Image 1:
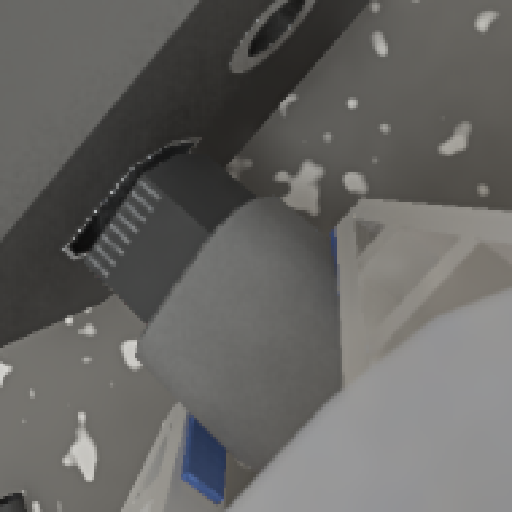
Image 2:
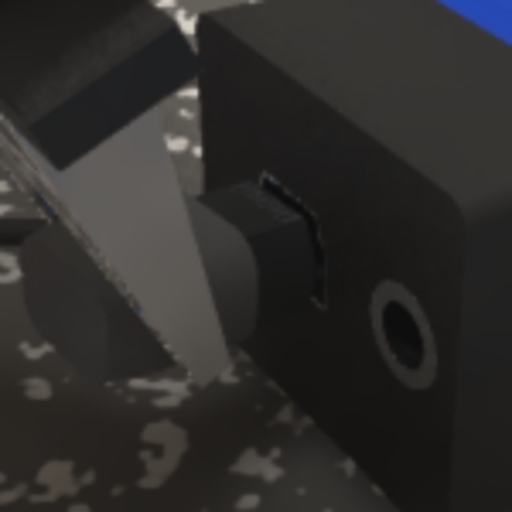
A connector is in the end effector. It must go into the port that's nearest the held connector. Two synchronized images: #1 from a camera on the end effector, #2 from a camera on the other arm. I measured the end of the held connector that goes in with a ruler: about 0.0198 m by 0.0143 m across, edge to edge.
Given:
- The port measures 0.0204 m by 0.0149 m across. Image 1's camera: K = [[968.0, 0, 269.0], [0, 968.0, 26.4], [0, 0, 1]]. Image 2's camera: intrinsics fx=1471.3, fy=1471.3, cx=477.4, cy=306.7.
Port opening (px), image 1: (128, 199)
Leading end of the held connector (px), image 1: (139, 213)
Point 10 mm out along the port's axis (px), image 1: (179, 254)
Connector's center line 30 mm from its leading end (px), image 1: (312, 370)
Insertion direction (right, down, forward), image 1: [-0.70, -0.66, 0.27]
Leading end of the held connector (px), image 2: (275, 239)
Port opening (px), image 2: (289, 236)
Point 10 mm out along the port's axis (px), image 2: (232, 254)
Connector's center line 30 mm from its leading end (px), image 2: (103, 296)
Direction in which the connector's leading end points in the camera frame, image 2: [0.72, -0.29, 0.63]
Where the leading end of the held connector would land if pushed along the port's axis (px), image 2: (289, 235)
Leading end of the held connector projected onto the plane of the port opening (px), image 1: (127, 199)

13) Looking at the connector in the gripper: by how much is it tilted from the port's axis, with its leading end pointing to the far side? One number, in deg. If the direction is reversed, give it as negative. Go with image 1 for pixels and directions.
+7

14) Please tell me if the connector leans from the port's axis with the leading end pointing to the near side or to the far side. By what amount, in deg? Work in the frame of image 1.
Far side, 7 degrees

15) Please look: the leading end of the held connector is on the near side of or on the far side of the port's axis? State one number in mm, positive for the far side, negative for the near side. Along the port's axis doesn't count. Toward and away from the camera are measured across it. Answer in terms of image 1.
-0.2

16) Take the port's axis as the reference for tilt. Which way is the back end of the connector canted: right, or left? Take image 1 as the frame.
It's canted right.

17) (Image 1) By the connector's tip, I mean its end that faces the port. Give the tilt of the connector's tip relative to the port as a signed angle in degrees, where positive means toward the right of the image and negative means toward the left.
-4°
